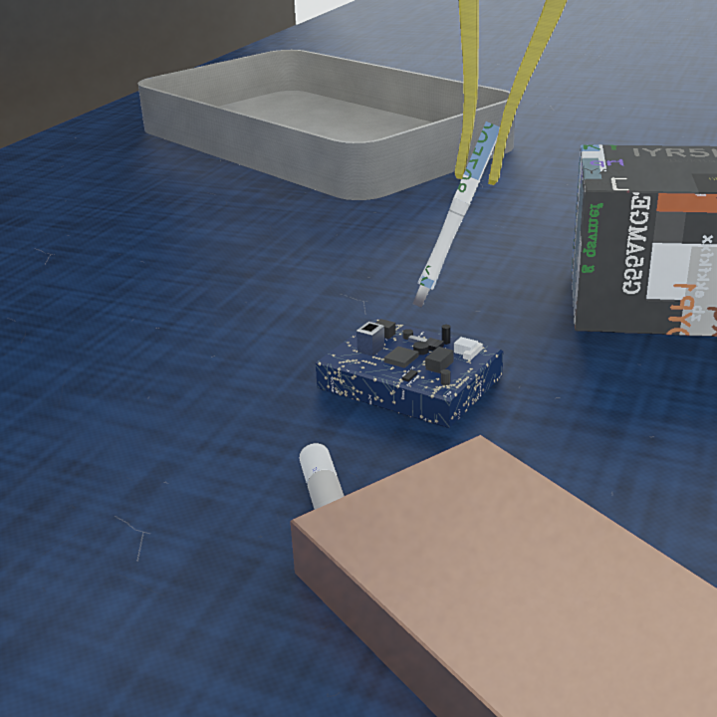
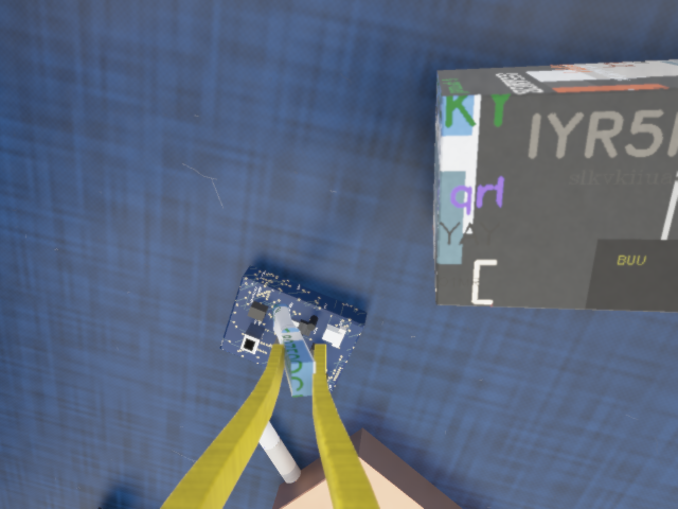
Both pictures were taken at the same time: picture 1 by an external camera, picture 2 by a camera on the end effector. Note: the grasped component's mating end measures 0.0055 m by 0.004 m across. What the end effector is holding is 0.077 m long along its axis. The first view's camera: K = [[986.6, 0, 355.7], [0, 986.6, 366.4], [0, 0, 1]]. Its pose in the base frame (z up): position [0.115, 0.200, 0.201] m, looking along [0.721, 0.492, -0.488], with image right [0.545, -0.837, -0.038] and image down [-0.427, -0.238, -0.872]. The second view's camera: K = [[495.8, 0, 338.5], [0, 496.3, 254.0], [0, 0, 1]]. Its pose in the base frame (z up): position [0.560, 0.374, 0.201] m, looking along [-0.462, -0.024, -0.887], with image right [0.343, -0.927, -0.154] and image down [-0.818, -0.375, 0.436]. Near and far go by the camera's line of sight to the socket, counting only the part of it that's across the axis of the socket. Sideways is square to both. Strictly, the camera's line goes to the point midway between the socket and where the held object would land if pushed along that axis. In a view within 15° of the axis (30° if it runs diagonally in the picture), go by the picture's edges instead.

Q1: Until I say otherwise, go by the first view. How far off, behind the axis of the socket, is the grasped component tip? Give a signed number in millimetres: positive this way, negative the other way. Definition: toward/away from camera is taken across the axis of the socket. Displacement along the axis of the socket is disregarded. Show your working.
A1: The first view: tip at [417, 304], socket at [370, 327]
The second view: tip at [279, 313], socket at [249, 344]
Let g be the gap along the axis, d the offset away from the first view's camera, and s the offset to the right in the first view
s ≈ 19.2 mm
In the first view it looks 8.5 mm out along the axis: 0.89 g + 0.45 d - 0.01 s = 8.5
In the second view it looks -17.5 mm out along the axis: 0.66 g - 0.59 d - 0.47 s = -17.5
Solving: g = 1.6 mm, d = 16.2 mm
So: 16.2
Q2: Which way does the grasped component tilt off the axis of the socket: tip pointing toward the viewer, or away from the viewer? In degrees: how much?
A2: toward, 15°
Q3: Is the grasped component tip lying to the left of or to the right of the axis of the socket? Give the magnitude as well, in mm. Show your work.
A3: Tip at [417, 304], socket at [370, 327]
Gap along the axis ≈ 1.6 mm
Pushed straight in, it lands at [417, 308]
Its miss has a component of 47.8 px to the right
Scale that way ≈ 2.48 px/mm
Offset = 47.8 / 2.48 = 19.3 mm
So: right, 19.3 mm
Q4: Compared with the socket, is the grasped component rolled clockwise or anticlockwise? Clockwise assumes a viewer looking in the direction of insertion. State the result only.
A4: anticlockwise
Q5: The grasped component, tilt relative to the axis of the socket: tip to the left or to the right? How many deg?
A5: left, 24°
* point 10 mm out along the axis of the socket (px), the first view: [369, 304]
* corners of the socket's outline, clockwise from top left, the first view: [360, 329], [369, 323], [379, 325], [371, 331]
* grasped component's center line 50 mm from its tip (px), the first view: [466, 190]
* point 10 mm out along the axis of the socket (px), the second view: [242, 358]
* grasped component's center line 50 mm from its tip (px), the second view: [292, 349]
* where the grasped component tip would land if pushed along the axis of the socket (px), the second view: [280, 311]
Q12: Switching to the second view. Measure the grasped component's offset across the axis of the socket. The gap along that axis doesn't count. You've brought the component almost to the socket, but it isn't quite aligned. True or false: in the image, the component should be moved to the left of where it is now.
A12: True
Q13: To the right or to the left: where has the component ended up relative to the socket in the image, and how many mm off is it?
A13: To the right, 5.6 mm
